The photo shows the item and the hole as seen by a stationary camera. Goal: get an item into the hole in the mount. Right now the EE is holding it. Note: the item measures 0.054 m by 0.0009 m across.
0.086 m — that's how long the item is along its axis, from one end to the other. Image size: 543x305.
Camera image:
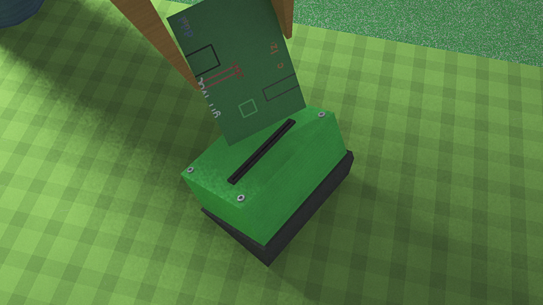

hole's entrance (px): (262, 149)
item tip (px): (268, 126)
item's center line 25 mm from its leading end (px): (254, 93)
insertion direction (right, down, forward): [0.34, 0.69, 0.64]
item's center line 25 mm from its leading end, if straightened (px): (253, 95)
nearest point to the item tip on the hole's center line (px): (255, 137)
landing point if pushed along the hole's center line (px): (273, 138)

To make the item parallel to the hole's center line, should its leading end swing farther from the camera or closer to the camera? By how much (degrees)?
2 degrees farther

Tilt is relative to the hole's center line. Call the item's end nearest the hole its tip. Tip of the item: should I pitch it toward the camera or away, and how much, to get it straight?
Away, 2°

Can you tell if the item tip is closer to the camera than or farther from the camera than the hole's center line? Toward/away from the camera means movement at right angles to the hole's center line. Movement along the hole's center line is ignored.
farther

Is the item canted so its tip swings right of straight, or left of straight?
Left

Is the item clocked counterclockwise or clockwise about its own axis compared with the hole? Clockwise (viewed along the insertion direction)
clockwise
